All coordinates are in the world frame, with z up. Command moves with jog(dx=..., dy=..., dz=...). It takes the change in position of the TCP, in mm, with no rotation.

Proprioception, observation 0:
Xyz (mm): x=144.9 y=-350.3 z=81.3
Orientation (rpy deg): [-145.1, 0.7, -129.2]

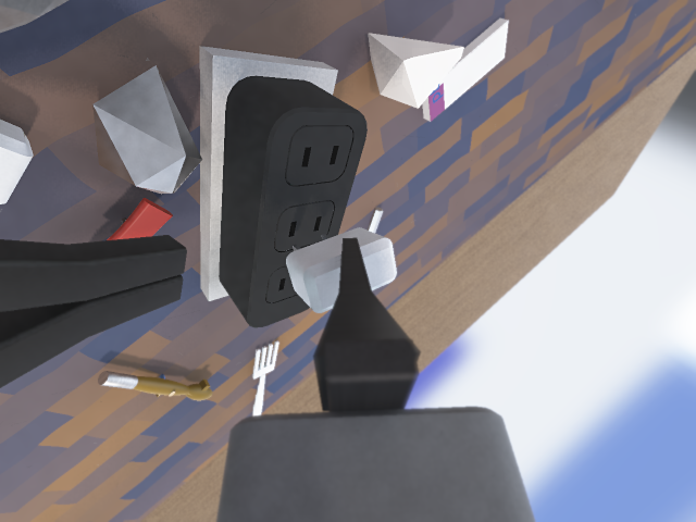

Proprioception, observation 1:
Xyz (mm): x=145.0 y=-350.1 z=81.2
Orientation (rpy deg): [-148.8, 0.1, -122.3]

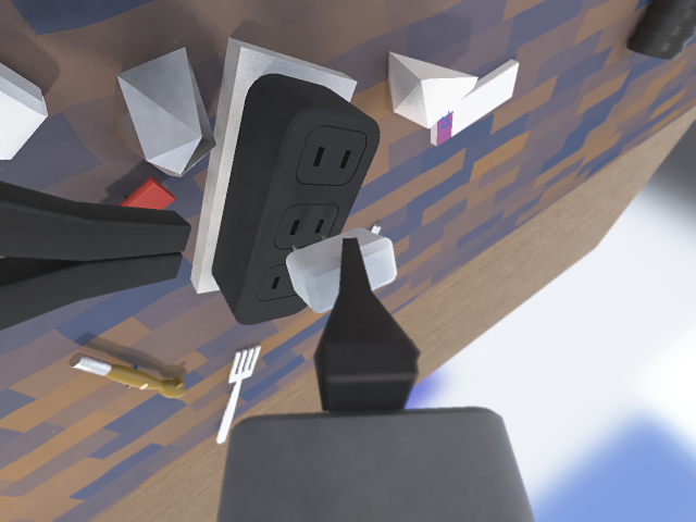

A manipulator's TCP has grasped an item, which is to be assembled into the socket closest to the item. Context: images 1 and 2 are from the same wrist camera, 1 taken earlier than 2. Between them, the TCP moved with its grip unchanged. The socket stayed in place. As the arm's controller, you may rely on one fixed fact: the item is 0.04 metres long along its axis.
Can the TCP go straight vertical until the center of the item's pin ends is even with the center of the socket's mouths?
jog(dx=0.0, dy=0.0, dz=-9.2)
